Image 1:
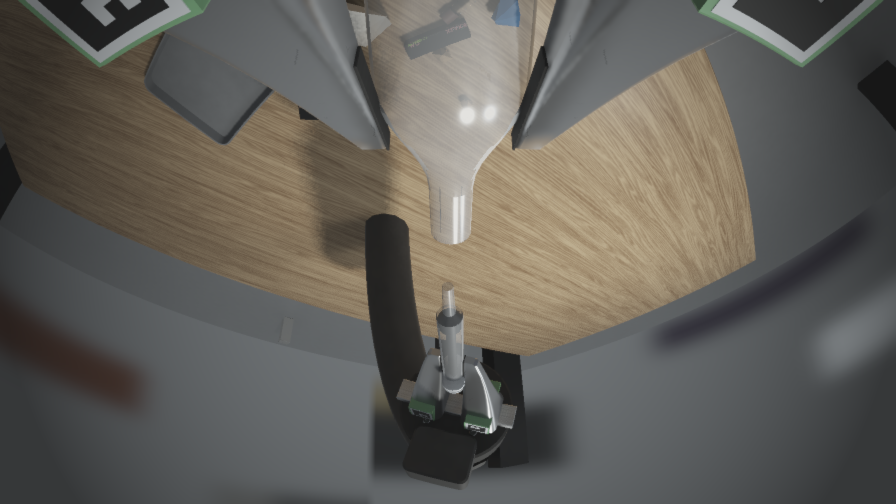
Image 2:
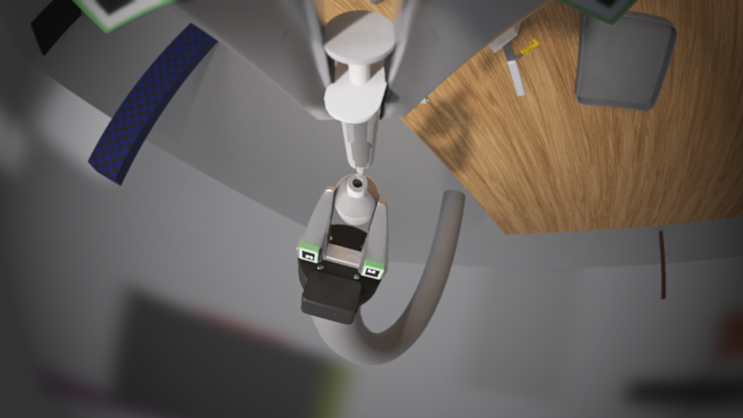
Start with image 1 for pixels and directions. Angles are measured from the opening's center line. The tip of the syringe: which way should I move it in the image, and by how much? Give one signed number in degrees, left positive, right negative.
-2°
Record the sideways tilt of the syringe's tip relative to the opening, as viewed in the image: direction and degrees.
Left, 2°
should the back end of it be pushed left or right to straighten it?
left
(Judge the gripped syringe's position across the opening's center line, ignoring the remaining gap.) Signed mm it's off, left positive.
1.2 mm
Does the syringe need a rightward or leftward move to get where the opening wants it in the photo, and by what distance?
Rightward, 1.2 mm
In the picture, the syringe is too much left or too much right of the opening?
Too much left
